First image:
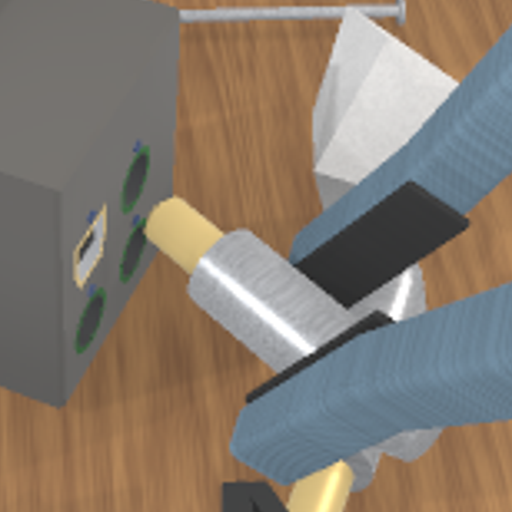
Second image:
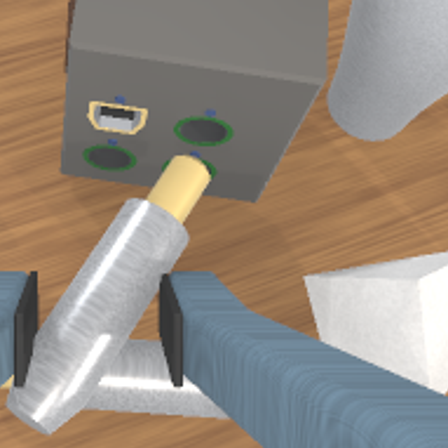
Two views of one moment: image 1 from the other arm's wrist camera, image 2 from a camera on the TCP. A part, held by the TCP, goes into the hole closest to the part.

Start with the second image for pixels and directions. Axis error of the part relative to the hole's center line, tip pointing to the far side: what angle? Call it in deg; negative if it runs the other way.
3
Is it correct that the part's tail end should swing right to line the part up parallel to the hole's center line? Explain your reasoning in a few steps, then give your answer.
Tip at (194, 164)
50 mm back along its center line: (47, 389)
If it were straight, that would be at (169, 435)
The difference has a component of 125.5 px left
At about 6.02 px/mm, that's 125.5 / 6.02 = 20.8 mm
Its tail end leans asin(20.8 / 50) = 25° that way, so its tip points right
Answer: yes
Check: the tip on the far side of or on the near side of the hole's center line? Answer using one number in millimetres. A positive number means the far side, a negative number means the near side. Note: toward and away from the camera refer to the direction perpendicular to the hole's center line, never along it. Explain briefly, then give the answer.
The second image: tip at (194, 164), hole at (203, 131)
The first image: tip at (159, 214), hole at (135, 179)
Let g be the gap along the axis, d the offset away from the second image's camera, and s the offset to the right in the second image
s ≈ -1.1 mm
In the second image it looks 6.4 mm out along the axis: 0.87 g + 0.49 d = 6.4
In the first image it looks 4.0 mm across the axis (down is positive): 0.58 d - 0.82 s = 4.0
Solving: g = 4.3 mm, d = 5.3 mm
Answer: 5.3
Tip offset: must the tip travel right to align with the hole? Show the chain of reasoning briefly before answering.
Tip at (194, 164), hole at (203, 131)
Gap along the axis ≈ 4.3 mm
Pushed straight in, it lands at (196, 144)
Its miss has a component of 5.9 px left
Scale that way ≈ 5.36 px/mm
Offset = 5.9 / 5.36 = 1.1 mm
Answer: yes
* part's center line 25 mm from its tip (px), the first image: (272, 308)
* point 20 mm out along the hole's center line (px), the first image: (257, 219)
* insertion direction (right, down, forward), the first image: [-0.90, -0.30, 0.31]
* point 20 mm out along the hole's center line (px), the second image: (194, 231)
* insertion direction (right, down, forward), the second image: [0.13, -0.90, 0.42]
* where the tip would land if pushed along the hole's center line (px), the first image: (133, 205)
